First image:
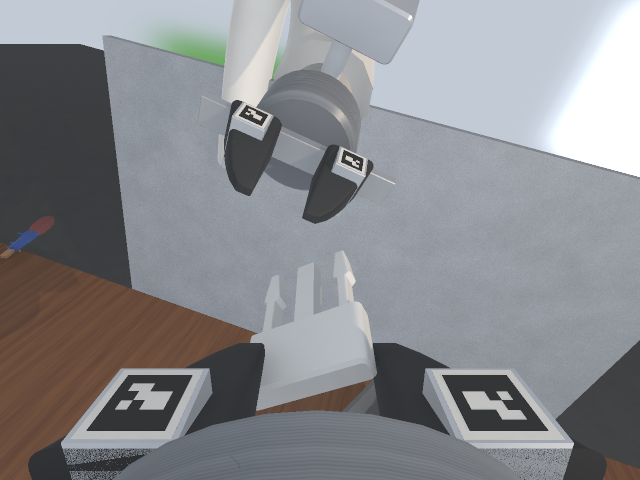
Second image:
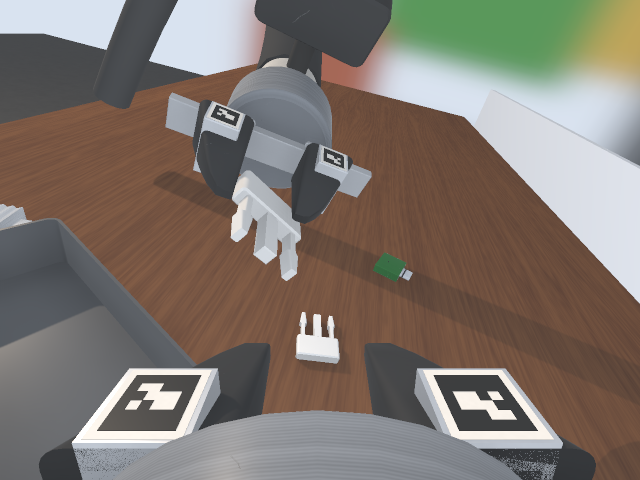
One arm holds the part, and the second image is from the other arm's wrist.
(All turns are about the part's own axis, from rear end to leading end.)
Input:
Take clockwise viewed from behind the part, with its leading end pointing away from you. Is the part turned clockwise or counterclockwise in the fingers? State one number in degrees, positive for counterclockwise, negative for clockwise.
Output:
26
